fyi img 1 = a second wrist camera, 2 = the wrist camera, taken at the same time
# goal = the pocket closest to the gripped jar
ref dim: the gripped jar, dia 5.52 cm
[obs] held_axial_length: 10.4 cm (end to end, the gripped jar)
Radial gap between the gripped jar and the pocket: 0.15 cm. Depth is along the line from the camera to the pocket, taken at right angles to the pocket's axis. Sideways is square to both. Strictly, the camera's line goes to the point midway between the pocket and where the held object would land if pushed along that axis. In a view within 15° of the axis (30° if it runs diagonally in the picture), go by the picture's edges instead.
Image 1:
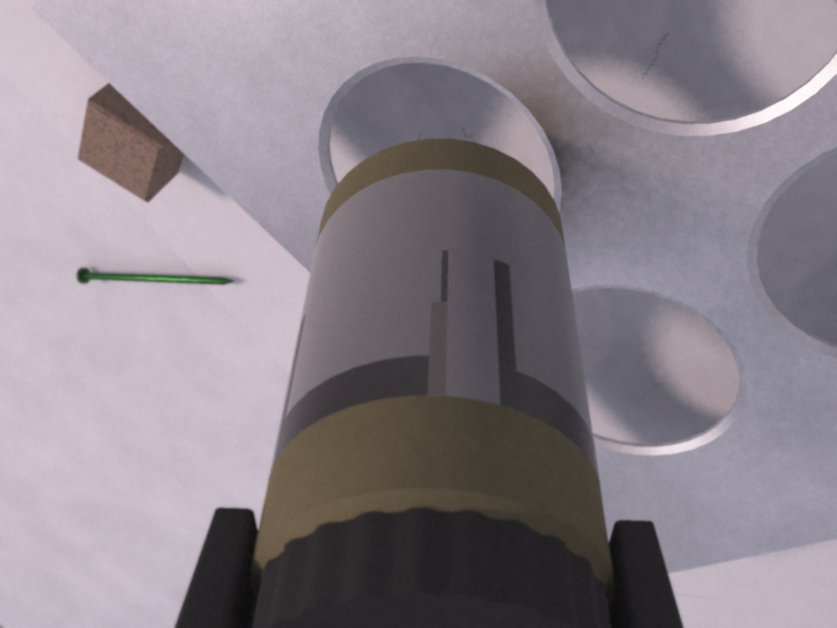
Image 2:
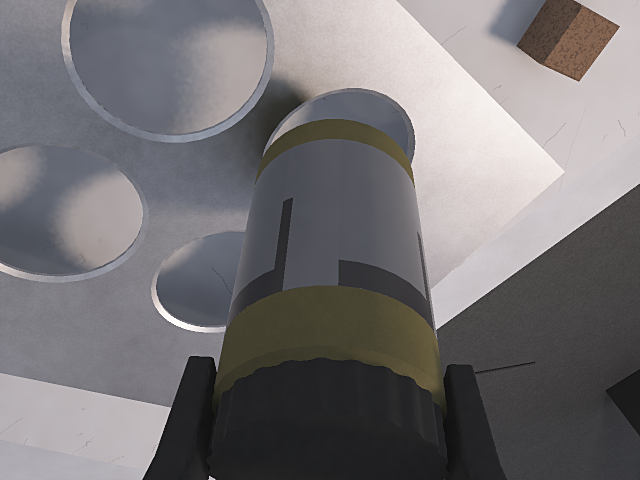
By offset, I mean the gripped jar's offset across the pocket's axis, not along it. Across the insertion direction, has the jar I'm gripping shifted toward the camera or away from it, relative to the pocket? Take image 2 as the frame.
It has shifted toward the camera.
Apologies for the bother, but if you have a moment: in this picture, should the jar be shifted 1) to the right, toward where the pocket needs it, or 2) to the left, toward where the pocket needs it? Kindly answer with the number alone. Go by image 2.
1
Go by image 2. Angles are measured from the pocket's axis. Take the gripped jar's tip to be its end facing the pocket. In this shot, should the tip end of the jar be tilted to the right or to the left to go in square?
It should be tilted to the left.
